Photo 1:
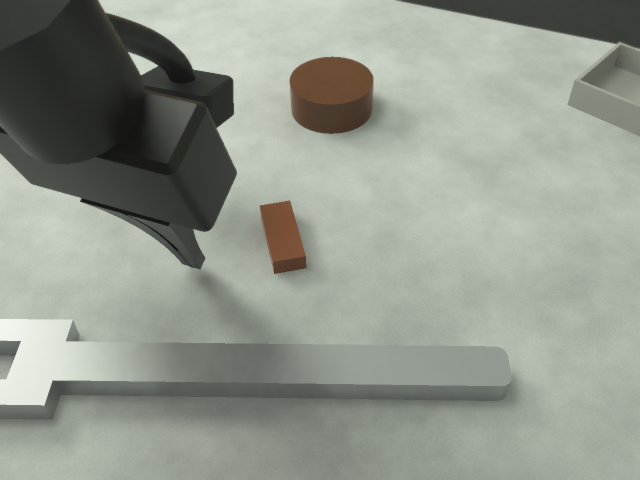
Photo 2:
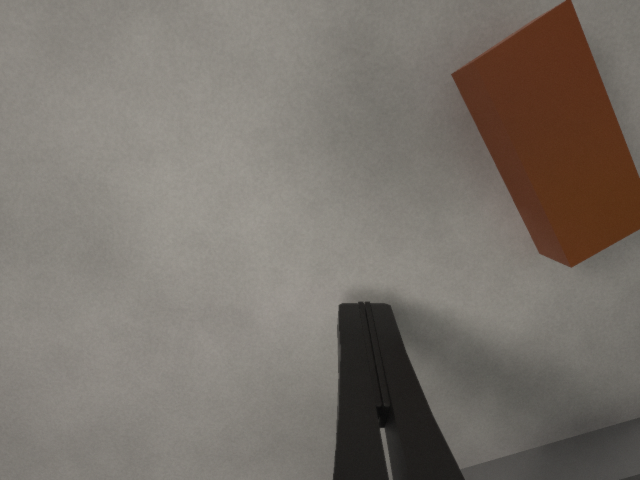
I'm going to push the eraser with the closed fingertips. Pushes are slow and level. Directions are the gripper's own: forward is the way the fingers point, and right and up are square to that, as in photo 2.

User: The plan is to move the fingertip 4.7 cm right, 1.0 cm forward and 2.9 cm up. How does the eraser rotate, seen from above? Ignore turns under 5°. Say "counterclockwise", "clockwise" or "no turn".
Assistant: counterclockwise

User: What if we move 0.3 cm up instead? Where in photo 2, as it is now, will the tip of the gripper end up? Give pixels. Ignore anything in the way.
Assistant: [363, 303]
